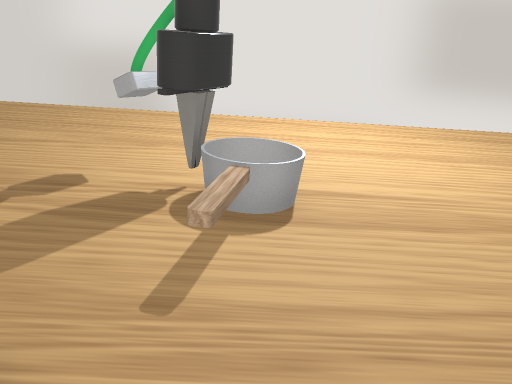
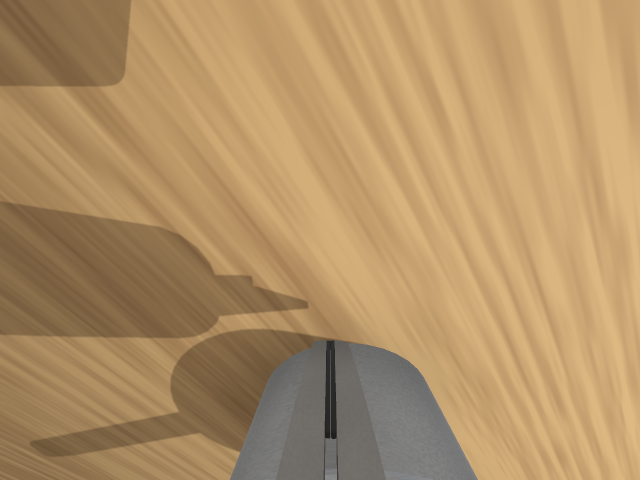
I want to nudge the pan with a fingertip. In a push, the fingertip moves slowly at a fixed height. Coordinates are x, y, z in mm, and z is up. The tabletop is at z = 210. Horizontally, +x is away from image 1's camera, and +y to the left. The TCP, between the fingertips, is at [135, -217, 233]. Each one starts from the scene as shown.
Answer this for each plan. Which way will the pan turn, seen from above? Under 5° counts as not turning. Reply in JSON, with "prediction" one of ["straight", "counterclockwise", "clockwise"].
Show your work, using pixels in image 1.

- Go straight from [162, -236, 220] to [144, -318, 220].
Center of mass: [249, 180]
Path: [210, 172] to [273, 180]
Looking along the push, its line passes 57 mm left of the center of mass.
Pushing on the left turns it clockwise.
Answer: {"prediction": "clockwise"}

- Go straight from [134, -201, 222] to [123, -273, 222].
Center of mass: [249, 180]
Path: [180, 175] to [238, 181]
Looking along the push, its line passes 29 mm left of the center of mass.
Pushing on the left turns it clockwise.
Answer: {"prediction": "clockwise"}
